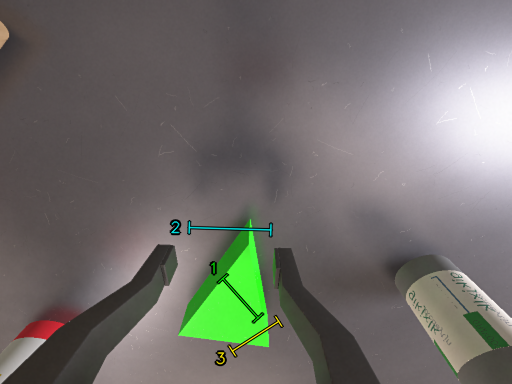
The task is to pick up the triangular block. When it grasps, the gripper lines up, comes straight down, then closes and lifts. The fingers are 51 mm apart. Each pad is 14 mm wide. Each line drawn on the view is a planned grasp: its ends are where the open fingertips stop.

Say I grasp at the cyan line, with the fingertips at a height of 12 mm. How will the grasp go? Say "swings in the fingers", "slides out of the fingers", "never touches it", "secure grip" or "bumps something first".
secure grip
